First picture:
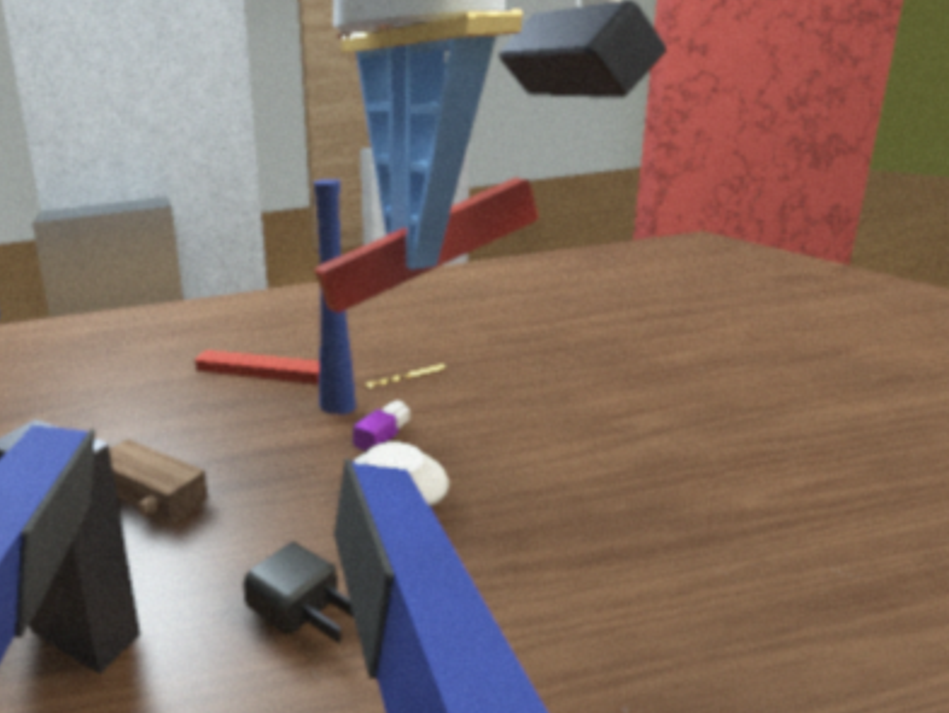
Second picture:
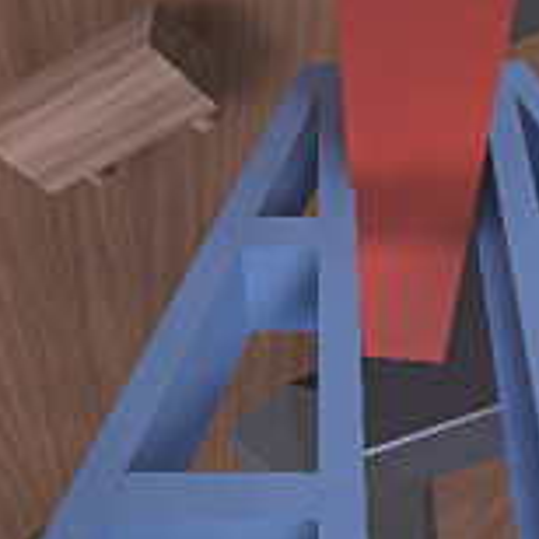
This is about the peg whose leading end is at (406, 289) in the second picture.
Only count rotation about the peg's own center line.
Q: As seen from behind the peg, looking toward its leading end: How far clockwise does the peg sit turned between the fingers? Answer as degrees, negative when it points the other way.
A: 6
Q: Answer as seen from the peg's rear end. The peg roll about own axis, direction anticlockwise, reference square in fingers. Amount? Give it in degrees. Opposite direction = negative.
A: -6
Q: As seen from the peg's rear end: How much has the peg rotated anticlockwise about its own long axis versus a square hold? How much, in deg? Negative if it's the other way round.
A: -6
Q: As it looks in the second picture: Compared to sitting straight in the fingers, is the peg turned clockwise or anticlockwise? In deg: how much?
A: 6° clockwise
